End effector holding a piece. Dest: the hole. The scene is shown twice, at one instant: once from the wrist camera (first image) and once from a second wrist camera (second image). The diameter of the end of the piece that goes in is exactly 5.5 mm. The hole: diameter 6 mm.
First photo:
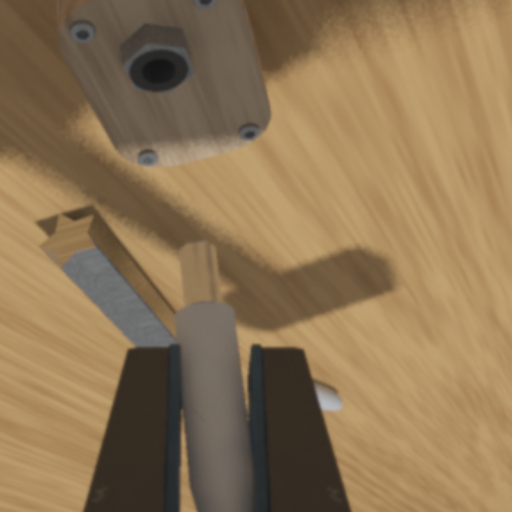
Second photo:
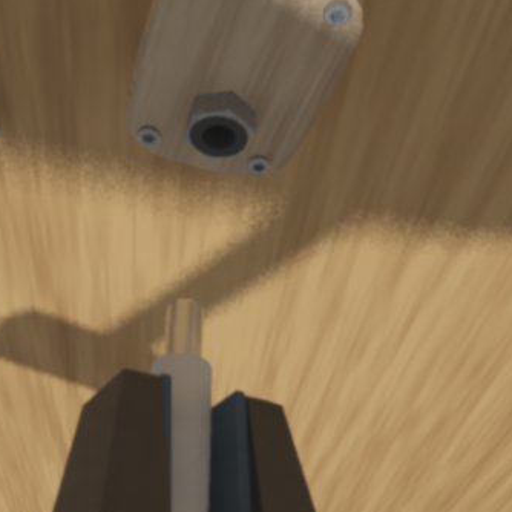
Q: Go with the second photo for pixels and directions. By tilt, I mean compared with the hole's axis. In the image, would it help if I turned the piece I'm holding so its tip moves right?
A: Yes

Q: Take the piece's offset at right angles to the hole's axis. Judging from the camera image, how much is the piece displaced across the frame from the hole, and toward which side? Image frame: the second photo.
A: 2.1 mm toward the left

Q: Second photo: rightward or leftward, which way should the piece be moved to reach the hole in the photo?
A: rightward

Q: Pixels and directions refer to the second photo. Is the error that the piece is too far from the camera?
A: No

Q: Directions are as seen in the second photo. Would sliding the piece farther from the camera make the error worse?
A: No

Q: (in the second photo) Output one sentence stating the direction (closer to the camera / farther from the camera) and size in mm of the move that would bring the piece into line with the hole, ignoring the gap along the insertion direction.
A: Move it 0.9 mm farther from the camera.

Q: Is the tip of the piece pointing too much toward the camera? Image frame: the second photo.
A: No

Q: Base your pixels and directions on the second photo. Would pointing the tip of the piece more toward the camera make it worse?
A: No

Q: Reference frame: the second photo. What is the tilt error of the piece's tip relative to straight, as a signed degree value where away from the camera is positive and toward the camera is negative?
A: +3°
